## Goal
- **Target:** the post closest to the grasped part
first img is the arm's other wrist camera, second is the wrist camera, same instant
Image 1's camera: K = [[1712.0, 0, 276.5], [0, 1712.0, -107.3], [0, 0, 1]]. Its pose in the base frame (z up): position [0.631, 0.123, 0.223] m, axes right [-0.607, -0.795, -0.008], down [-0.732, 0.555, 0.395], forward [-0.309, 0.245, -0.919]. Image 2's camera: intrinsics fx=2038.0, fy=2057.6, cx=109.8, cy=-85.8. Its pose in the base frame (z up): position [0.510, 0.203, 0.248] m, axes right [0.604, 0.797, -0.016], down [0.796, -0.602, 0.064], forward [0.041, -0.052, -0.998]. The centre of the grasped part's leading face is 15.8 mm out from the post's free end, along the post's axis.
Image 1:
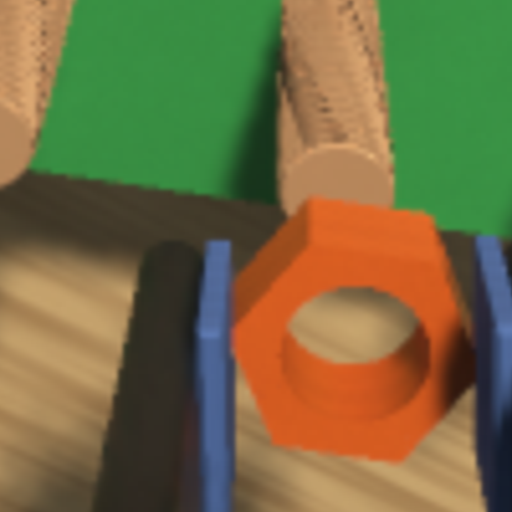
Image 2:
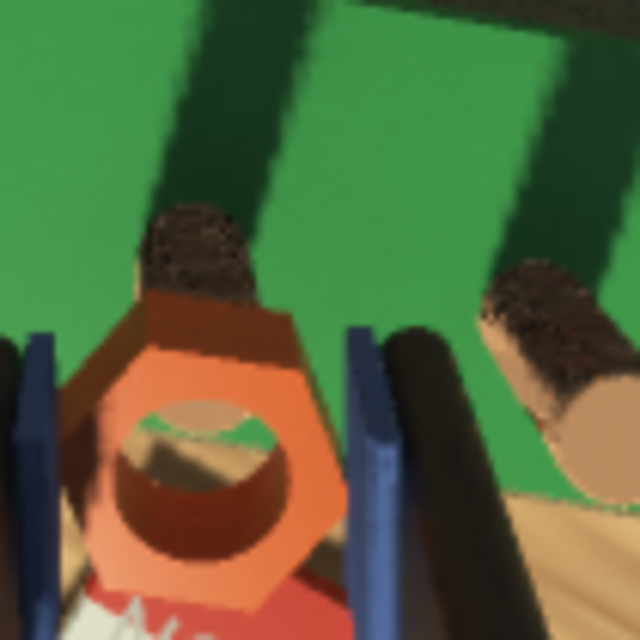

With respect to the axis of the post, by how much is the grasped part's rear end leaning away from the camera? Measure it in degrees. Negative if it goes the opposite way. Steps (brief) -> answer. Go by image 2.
Leading end at (197, 414)
10 mm back along its center line: (201, 480)
If it were straight, that would be at (200, 457)
The difference has a component of 23.3 px away from the camera
At about 13.73 px/mm, that's 23.3 / 13.73 = 1.7 mm
Its rear end leans asin(1.7 / 10) = 10° that way, so its leading end points towards the camera
Final answer: 10
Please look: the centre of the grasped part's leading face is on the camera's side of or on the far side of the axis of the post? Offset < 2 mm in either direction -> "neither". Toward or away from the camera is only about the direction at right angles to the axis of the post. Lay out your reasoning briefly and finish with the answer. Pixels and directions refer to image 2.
Image 2: leading end at (197, 414), post at (203, 368)
Image 1: leading end at (351, 300), post at (337, 195)
Let g be the gap along the axis, d the offset away from image 2's camera, and s the offset to the right in image 2
s ≈ -0.9 mm
In image 2 it looks 3.4 mm out along the axis: 0.28 g + 0.96 d + 0.01 s = 3.4
In image 1 it looks 9.5 mm out along the axis: 0.55 g - 0.84 d + 0.04 s = 9.5
Solving: g = 15.7 mm, d = -1.0 mm
Final answer: neither
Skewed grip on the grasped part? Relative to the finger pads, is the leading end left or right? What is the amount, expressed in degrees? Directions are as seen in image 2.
0°
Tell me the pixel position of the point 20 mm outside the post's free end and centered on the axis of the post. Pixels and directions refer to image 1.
(342, 320)
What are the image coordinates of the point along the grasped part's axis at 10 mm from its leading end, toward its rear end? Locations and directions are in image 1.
(355, 354)
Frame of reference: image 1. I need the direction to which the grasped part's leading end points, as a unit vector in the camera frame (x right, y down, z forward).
[0.01, -0.23, 0.97]
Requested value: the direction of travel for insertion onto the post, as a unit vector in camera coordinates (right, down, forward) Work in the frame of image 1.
[0.01, -0.39, 0.92]
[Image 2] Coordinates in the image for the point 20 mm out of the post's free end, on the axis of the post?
(211, 444)
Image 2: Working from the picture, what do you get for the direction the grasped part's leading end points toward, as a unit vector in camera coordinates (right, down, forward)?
[0.01, -0.23, 0.97]
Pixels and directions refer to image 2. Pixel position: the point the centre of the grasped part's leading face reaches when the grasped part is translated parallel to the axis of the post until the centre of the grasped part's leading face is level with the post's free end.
(192, 356)
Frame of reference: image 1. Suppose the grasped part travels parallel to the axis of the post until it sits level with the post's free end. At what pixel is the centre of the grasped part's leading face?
(346, 203)
